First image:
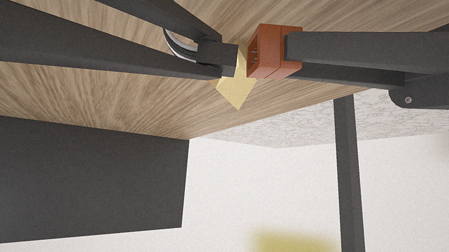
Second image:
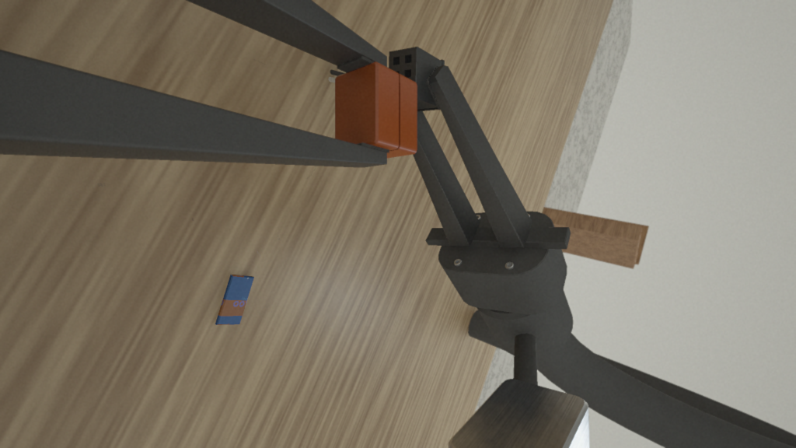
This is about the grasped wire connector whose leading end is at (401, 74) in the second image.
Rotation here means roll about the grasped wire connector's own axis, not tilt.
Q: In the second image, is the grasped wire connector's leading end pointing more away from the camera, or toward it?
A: Toward
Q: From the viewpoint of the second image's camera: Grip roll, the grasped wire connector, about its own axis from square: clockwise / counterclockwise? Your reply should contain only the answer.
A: Clockwise
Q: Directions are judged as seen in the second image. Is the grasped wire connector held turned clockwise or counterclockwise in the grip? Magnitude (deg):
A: Clockwise, 6.3°
